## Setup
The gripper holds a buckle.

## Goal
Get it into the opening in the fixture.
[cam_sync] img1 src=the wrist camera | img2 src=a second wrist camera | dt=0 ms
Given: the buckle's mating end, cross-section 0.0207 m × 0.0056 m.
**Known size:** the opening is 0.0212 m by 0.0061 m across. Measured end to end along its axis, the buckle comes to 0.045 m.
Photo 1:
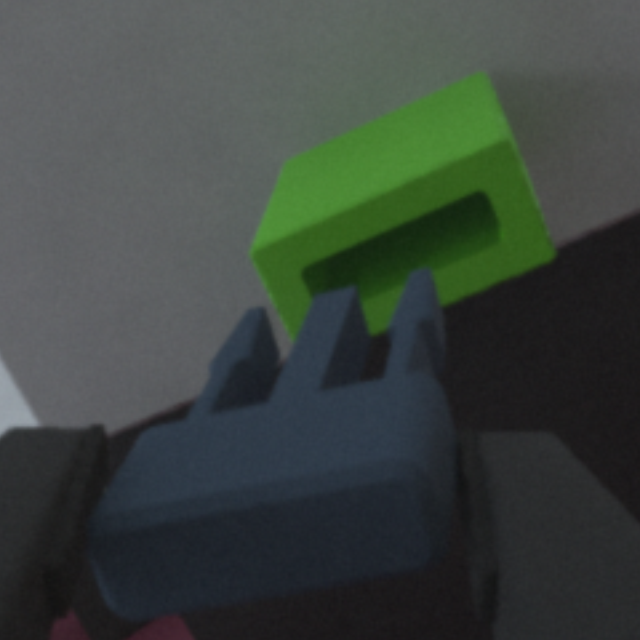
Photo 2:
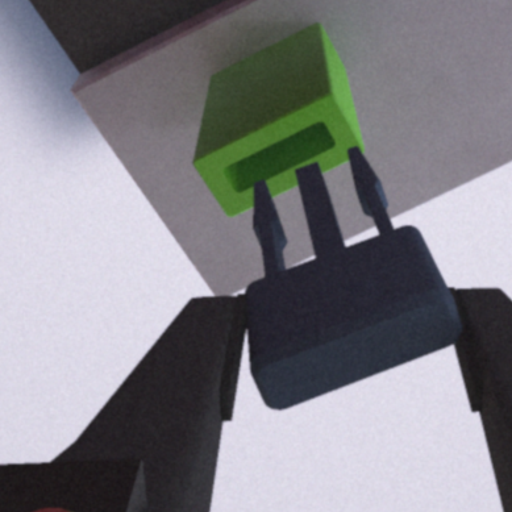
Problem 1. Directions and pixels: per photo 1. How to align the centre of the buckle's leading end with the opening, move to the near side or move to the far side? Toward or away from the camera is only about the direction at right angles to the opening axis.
near side

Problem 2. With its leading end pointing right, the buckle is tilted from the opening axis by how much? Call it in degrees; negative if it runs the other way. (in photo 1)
4.6

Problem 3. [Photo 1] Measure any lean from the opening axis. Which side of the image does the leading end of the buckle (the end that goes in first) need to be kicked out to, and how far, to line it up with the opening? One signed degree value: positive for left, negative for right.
4.6°

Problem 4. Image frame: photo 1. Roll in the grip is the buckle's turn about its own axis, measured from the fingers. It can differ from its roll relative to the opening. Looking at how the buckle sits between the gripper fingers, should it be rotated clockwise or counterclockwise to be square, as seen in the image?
Clockwise

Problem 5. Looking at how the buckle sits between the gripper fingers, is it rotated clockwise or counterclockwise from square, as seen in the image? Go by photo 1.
Counterclockwise

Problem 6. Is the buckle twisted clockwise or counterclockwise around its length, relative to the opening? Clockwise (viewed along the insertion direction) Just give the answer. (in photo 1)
clockwise

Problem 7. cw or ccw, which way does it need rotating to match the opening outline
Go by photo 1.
ccw

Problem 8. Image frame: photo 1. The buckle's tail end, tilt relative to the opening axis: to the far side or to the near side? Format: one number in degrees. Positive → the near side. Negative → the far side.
-2.2

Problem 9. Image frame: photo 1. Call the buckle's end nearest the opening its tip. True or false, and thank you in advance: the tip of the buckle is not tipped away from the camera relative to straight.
True

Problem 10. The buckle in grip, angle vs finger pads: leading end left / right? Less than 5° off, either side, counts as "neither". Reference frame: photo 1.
right
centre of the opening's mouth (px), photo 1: (401, 255)
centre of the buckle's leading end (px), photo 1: (344, 315)
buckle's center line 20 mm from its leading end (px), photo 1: (313, 399)
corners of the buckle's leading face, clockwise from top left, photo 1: (244, 309), (430, 267), (445, 321), (261, 362)
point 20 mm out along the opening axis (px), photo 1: (399, 316)
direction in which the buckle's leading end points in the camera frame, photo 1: [0.14, -0.42, 0.89]
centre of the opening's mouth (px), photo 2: (279, 157)
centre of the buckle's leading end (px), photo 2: (310, 177)
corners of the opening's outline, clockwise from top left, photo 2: (220, 169), (322, 119), (337, 145), (237, 194)
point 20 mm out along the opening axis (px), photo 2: (280, 215)
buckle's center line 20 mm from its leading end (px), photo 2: (328, 240)
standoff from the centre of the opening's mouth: 13 mm
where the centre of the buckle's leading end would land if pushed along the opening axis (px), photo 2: (307, 144)
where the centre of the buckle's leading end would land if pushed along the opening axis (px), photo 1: (349, 276)

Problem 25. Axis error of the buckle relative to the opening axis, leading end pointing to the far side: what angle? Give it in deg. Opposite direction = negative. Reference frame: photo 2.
1.9

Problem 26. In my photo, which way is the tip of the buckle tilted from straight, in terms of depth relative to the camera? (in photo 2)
Away from the camera

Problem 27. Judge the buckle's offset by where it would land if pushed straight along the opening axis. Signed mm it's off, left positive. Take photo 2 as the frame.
-5 mm

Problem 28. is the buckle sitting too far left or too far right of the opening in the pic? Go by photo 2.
too far right
